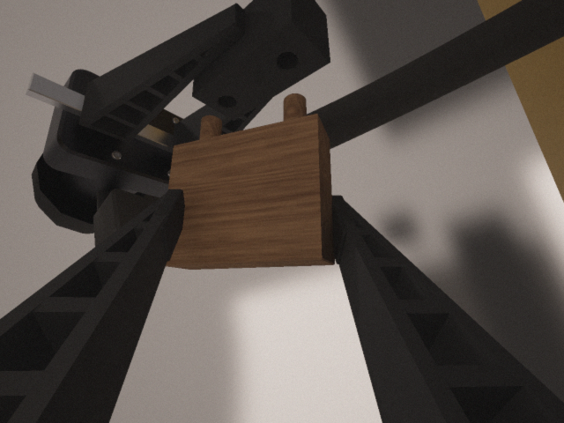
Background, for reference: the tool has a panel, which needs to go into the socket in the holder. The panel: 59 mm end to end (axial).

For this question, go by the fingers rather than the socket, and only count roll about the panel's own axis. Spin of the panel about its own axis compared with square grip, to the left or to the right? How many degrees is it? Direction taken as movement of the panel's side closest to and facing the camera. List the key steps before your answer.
Across its leading end, its midline runs from (203, 122) to (305, 97)
Square in the fingers, that would run from (193, 107) to (307, 114)
So it's rolled about 27° to the left
Final answer: left, 27°
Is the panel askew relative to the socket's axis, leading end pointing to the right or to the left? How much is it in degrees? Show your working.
Leading end at (251, 110)
50 mm back along its center line: (245, 237)
If it were straight, that would be at (249, 236)
The difference has a component of 3.9 px to the left
At about 2.98 px/mm, that's 3.9 / 2.98 = 1.3 mm
Its tail end leans asin(1.3 / 50) = 1° that way, so its leading end points to the right
Final answer: right, 1°
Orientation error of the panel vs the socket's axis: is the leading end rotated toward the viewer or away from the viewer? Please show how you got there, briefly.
If it were straight, the panel would be seen about 53° from end-on
It's seen about 55° from end-on
Its tail end leans 55 - 53 = 2° away from the viewer, so its leading end points toward the viewer
Final answer: toward
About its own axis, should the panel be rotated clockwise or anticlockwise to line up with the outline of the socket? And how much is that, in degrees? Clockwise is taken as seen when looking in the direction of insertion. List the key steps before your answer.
Across its leading end, its midline runs from (203, 122) to (305, 97)
Matched to the socket, that would run from (215, 130) to (296, 85)
So it's rolled about 18° clockwise
Final answer: anticlockwise, 18°
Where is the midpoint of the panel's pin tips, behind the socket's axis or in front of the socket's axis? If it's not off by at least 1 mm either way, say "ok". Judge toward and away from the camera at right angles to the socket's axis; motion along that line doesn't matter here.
in front
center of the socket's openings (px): (254, 84)
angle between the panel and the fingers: 42°
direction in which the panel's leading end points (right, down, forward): [0.01, -0.96, 0.28]
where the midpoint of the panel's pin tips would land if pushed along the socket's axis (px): (251, 72)
